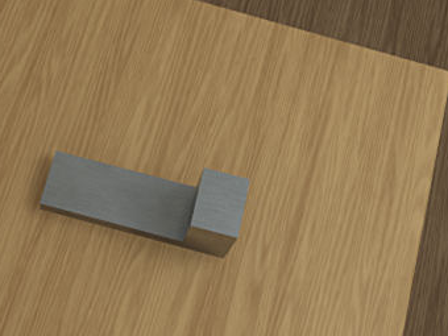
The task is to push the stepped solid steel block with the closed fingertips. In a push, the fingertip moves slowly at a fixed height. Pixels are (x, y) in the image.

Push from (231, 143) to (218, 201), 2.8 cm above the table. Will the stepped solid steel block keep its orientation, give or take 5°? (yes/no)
no

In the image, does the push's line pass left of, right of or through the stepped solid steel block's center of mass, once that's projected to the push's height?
Right of it

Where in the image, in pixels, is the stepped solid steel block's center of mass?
(168, 206)

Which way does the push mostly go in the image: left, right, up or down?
down
